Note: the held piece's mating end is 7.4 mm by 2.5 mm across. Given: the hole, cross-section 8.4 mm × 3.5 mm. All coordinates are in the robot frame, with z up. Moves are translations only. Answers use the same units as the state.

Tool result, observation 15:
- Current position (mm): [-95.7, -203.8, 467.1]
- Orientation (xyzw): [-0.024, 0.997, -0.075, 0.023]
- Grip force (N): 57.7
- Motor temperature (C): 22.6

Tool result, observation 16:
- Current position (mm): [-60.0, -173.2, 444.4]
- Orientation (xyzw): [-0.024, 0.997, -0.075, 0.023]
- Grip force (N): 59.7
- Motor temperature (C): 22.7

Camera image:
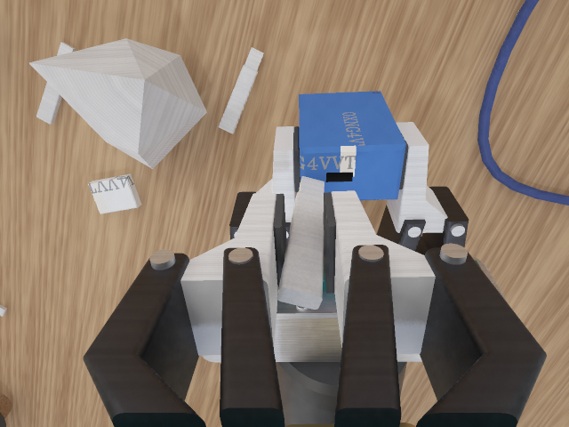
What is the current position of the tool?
[-60.0, -173.2, 444.4]

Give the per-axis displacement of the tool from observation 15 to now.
[35.7, 30.6, -22.7]
